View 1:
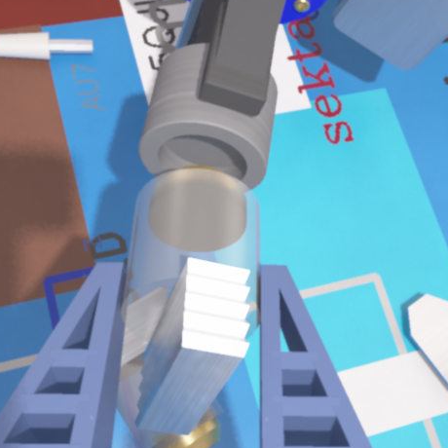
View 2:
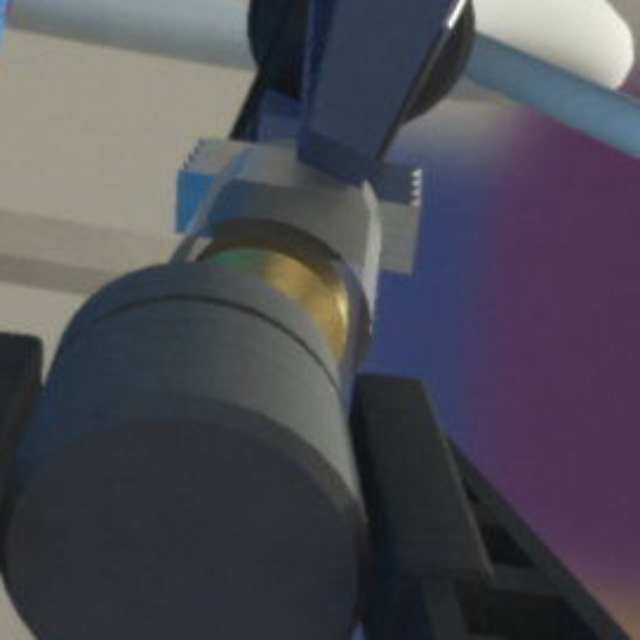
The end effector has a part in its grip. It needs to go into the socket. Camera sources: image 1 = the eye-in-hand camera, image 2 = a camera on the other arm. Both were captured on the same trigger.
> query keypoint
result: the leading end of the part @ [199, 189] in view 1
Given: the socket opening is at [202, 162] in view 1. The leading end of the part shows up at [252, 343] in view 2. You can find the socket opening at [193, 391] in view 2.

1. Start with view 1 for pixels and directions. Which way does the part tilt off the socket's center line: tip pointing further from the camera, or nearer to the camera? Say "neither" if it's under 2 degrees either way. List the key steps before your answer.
If it were straight, the part would be seen about 58° from end-on
It's seen about 48° from end-on
Its back end leans 58 - 48 = 10° nearer to the camera, so its tip points further from the camera
Answer: further

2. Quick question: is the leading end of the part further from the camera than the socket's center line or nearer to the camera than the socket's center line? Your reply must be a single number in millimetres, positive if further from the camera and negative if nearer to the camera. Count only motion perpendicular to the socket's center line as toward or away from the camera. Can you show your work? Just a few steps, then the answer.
View 1: tip at [199, 189], socket at [202, 162]
View 2: tip at [252, 343], socket at [193, 391]
Let g be the gap along the axis, d the offset away from view 1's camera, and s the offset to the right in view 1
s ≈ 0.5 mm
In view 1 it looks 5.8 mm out along the axis: 0.83 g + 0.56 d = 5.8
In view 2 it looks 6.4 mm across the axis (right is positive): -0.99 d + 0.14 s = 6.4
Solving: g = 11.3 mm, d = -6.4 mm
Answer: -6.4

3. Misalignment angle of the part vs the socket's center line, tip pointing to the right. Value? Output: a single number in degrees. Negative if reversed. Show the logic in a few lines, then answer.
Tip at [199, 189]
30 mm back along its center line: [191, 306]
If it were straight, that would be at [174, 316]
The difference has a component of 14.7 px to the right
At about 5.17 px/mm, that's 14.7 / 5.17 = 2.8 mm
Its back end leans asin(2.8 / 30) = 5° that way, so its tip points to the left
Answer: -5
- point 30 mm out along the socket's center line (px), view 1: [179, 277]
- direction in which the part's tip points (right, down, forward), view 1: [0.00, -0.79, 0.62]
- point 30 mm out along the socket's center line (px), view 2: [204, 263]
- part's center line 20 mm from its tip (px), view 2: [278, 260]
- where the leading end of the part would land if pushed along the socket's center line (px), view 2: [254, 401]
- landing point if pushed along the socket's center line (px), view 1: [207, 147]
